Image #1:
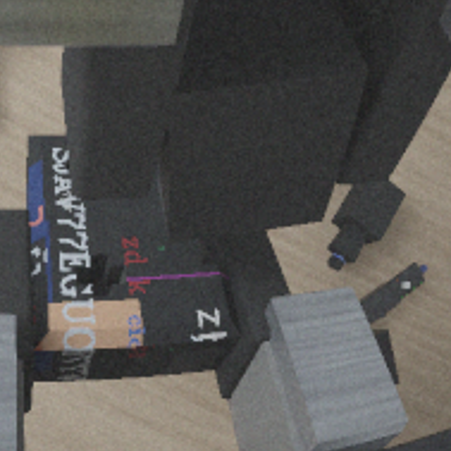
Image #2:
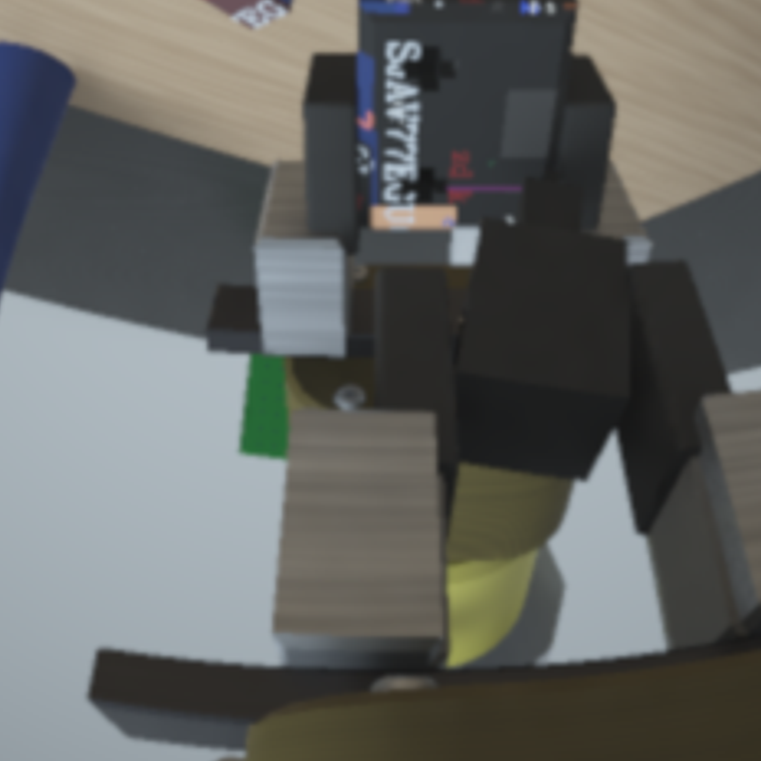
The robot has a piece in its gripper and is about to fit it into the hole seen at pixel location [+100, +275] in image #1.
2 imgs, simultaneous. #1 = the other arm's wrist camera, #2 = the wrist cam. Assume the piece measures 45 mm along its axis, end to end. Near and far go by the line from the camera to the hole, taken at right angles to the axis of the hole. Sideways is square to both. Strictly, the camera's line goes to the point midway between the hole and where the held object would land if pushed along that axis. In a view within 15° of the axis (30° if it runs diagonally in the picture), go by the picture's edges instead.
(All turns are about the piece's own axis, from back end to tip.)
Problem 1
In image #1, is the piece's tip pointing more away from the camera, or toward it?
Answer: away
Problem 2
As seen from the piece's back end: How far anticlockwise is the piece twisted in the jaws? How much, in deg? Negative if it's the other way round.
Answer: -3
